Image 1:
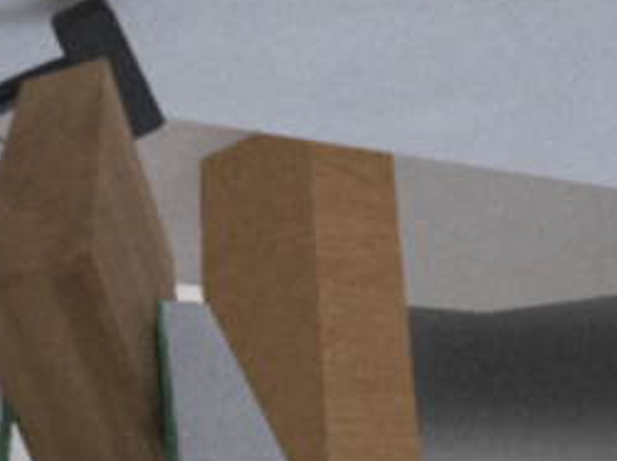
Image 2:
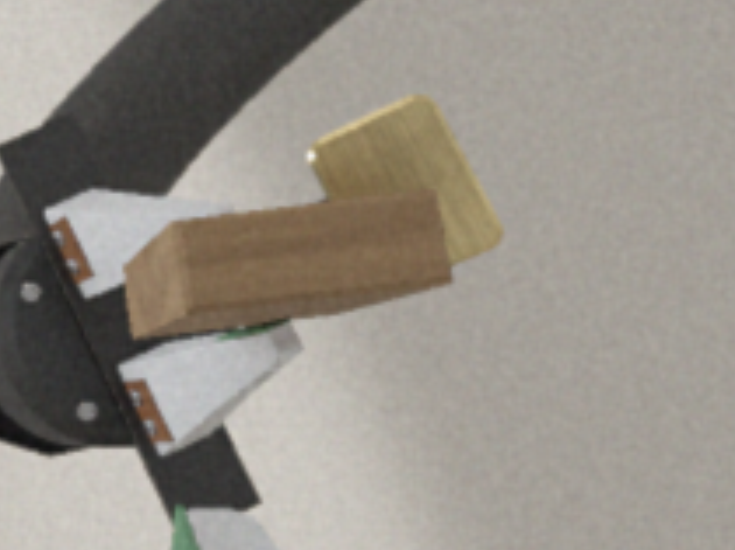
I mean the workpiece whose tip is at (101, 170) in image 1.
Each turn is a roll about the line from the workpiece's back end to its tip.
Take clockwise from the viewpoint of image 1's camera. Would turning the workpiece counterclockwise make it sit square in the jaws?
No

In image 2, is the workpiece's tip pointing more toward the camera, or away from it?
Toward

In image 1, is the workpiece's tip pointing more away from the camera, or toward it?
Away
